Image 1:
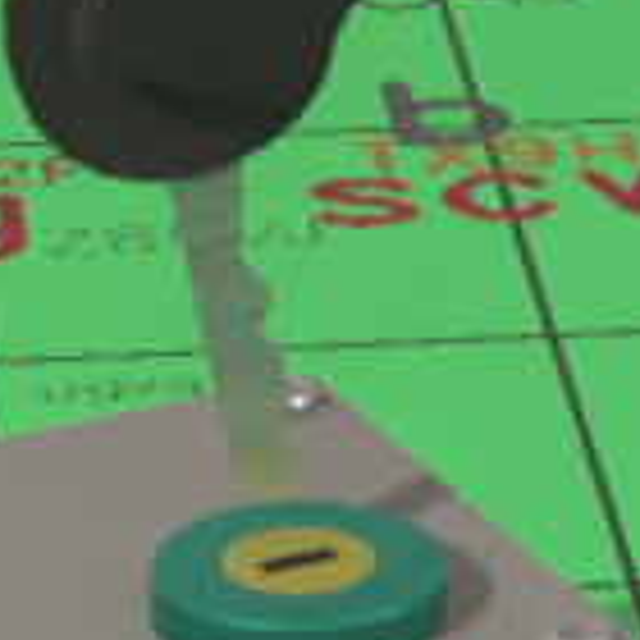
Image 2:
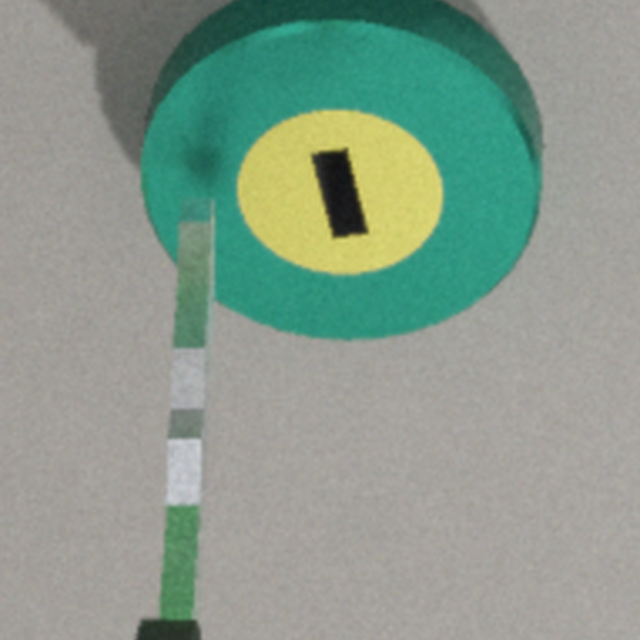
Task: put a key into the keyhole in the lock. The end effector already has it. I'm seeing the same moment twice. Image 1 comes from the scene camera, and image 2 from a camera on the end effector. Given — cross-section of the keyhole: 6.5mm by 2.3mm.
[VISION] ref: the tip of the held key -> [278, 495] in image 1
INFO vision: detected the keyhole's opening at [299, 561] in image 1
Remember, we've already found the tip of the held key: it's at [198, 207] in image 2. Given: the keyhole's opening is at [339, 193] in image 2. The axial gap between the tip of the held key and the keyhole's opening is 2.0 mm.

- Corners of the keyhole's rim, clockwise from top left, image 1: [255, 563], [329, 547], [342, 558], [268, 574]
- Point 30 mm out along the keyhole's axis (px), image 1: [300, 212]
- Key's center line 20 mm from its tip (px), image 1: [229, 281]
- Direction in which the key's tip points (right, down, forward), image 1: [0.14, 0.90, 0.41]
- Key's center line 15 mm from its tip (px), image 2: [188, 420]
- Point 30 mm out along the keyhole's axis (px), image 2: [307, 561]
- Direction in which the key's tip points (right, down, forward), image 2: [0.02, -0.90, 0.43]
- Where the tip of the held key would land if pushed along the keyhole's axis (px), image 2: [201, 184]
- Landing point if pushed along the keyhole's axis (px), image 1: [278, 518]

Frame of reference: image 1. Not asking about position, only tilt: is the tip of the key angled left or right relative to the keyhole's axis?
Right

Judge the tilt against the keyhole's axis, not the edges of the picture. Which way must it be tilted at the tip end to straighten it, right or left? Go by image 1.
left

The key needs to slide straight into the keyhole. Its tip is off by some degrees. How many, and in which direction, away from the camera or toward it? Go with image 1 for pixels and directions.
5 degrees, away from the camera.

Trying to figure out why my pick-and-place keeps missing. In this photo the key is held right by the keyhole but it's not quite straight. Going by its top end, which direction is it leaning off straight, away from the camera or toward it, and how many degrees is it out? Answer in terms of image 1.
Toward the camera, 5°

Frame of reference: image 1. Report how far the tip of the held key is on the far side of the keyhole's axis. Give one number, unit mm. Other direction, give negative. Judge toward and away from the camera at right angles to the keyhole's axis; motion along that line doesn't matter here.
+8.0

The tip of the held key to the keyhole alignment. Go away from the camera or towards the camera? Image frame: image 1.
Towards

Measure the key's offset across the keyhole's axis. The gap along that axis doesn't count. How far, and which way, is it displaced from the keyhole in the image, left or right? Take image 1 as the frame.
1.7 mm left

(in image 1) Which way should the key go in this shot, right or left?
It should go right.

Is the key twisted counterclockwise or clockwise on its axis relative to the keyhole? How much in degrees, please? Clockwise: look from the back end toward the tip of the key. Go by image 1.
12° clockwise

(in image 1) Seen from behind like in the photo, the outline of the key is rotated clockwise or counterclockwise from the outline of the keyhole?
clockwise
